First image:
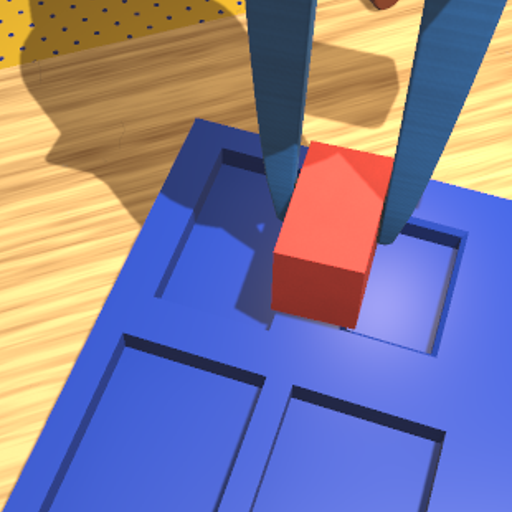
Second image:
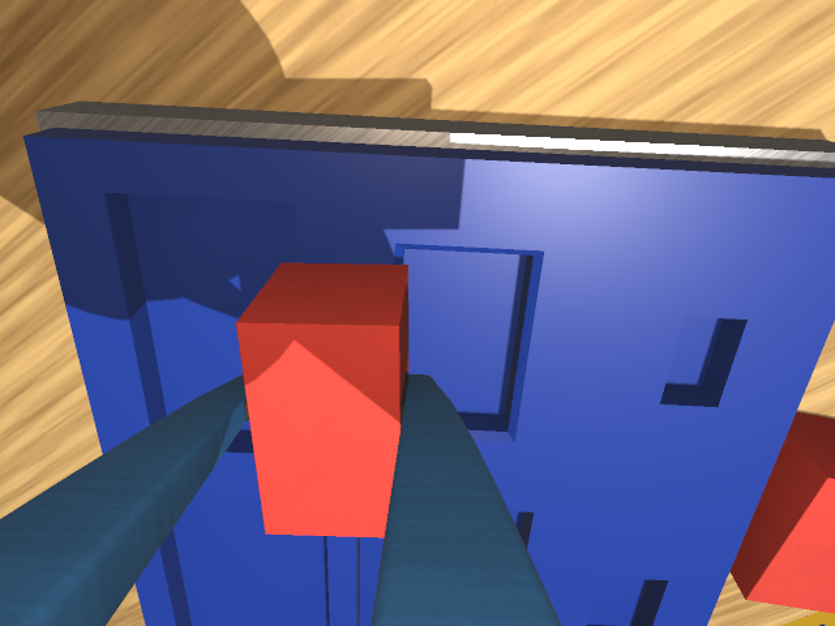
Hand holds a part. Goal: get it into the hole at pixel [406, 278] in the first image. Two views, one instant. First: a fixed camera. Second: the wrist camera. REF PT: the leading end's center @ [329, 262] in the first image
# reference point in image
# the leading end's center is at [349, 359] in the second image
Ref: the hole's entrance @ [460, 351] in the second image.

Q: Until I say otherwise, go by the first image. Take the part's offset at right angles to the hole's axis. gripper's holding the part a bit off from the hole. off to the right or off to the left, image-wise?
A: to the left
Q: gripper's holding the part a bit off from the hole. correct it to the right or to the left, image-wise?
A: to the right
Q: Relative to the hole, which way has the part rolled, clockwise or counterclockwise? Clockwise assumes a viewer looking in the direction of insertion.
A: Counterclockwise
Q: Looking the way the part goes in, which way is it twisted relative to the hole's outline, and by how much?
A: Counterclockwise, 3°
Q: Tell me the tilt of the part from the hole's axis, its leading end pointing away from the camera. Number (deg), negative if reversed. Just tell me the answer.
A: -2
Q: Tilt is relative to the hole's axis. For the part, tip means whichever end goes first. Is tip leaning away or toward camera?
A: toward
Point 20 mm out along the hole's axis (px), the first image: [414, 248]
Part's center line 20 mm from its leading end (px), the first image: [333, 229]
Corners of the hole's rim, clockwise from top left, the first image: [382, 212], [462, 234], [432, 351], [345, 326]
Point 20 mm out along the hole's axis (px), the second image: [464, 395]
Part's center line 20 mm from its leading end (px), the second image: [337, 401]
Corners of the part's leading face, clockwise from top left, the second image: [281, 262], [408, 264], [409, 443], [299, 441]
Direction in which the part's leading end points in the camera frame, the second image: [0.04, -0.41, 0.91]
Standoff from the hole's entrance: 1 mm
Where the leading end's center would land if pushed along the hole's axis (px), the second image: [350, 356]
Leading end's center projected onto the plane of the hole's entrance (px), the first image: [329, 264]
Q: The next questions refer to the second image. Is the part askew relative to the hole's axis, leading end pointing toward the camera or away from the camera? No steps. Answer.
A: Away
